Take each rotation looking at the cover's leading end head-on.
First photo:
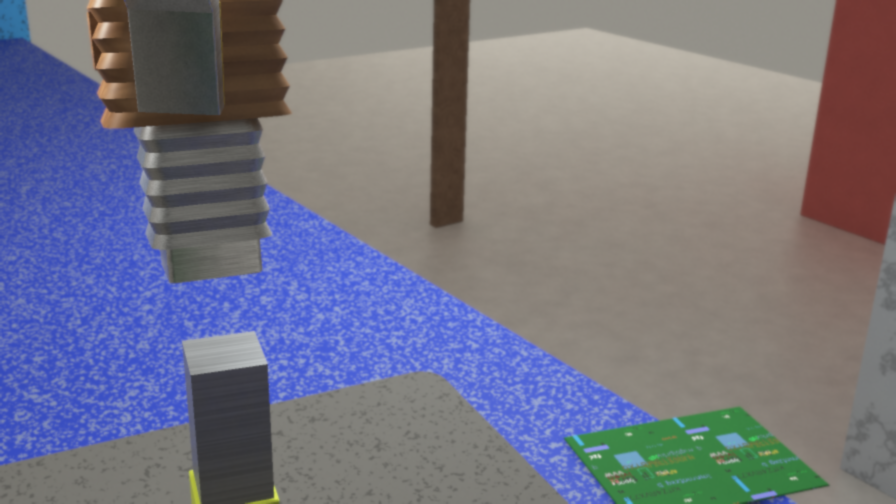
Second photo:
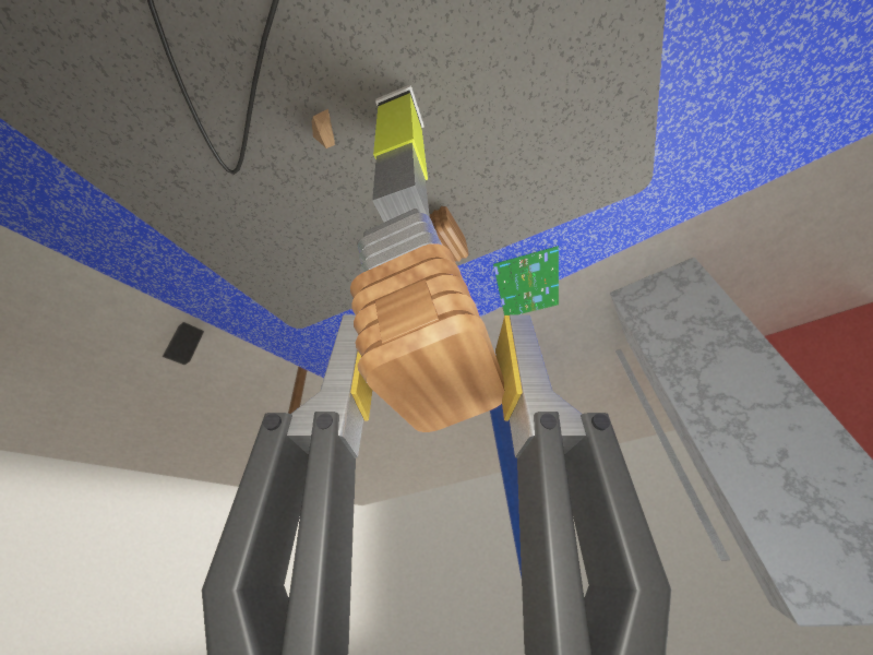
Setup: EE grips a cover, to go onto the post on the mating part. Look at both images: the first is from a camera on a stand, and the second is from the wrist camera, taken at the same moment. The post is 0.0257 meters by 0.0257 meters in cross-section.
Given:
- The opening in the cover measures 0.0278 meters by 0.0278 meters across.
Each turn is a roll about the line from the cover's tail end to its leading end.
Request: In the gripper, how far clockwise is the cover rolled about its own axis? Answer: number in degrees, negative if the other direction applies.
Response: +19.1

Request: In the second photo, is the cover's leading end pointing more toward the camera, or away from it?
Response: away
